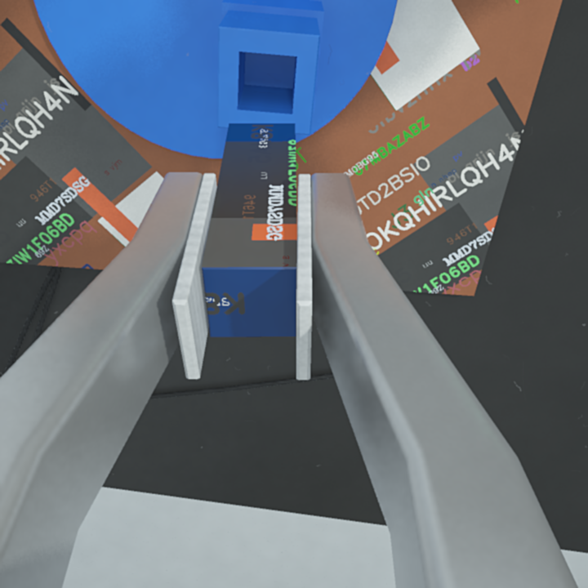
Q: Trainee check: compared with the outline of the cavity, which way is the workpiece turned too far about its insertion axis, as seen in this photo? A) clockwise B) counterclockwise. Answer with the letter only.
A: B
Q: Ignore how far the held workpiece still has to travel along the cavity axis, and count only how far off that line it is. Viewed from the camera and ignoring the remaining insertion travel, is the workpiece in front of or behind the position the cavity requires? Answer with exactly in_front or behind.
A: behind
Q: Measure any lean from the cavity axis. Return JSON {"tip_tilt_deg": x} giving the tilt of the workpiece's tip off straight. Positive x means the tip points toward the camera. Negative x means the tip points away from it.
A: {"tip_tilt_deg": 6}
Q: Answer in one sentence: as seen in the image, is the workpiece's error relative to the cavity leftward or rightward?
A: Its error is rightward.
